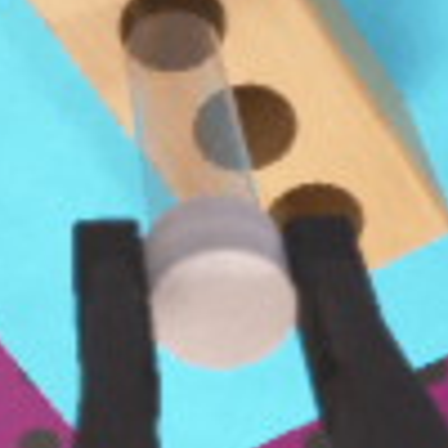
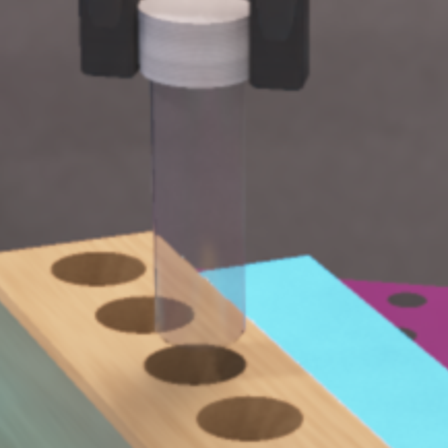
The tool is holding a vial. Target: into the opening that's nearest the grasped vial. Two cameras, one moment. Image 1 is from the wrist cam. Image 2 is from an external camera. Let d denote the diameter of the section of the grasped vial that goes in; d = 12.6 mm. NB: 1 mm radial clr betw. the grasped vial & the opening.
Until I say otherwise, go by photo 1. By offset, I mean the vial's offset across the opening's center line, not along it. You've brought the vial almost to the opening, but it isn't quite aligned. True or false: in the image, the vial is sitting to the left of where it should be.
True
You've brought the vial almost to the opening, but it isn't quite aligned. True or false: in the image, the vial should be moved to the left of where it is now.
False
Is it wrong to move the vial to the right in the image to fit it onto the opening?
No
